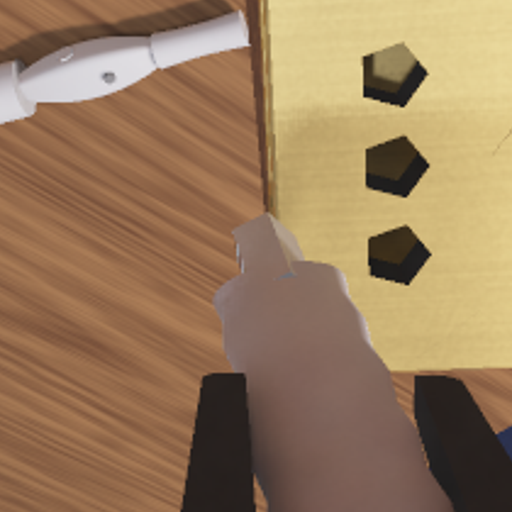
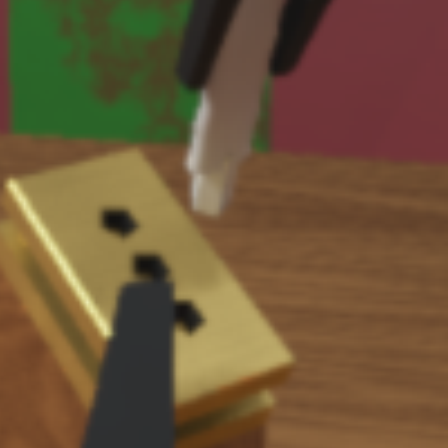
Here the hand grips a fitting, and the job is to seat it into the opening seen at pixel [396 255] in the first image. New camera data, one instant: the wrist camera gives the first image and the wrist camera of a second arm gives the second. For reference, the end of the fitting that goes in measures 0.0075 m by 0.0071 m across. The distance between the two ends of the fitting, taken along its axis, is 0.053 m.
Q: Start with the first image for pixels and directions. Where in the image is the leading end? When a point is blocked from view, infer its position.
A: (261, 240)
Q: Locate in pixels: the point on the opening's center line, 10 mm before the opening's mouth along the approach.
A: (411, 291)
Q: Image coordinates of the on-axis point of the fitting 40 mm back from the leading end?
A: (336, 455)
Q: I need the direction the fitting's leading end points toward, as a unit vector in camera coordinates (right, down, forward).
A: [-0.05, -0.29, 0.95]
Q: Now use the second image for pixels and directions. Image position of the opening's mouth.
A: (118, 221)
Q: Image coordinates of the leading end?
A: (209, 202)
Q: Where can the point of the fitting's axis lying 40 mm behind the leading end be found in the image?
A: (245, 36)
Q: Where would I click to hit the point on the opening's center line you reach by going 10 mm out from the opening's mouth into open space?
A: (132, 183)
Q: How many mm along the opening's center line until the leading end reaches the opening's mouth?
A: 4.6 mm
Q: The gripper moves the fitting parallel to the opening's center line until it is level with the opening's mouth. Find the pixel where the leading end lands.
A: (202, 219)
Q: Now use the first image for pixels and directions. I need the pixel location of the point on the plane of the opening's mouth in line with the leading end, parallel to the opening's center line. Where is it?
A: (259, 225)
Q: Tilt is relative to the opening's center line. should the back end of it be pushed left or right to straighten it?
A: left
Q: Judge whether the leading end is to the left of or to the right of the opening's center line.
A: left
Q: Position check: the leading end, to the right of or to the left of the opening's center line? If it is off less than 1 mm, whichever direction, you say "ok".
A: left
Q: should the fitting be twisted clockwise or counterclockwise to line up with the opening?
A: clockwise
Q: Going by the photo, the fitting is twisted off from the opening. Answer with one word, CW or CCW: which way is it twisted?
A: CCW
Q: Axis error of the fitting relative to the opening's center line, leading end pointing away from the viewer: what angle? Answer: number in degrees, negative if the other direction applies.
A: -5.4
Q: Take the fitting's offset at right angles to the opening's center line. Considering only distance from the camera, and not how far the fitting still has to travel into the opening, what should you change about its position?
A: Move it farther from the camera
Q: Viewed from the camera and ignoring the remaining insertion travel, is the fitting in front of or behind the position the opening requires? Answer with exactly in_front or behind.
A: in_front
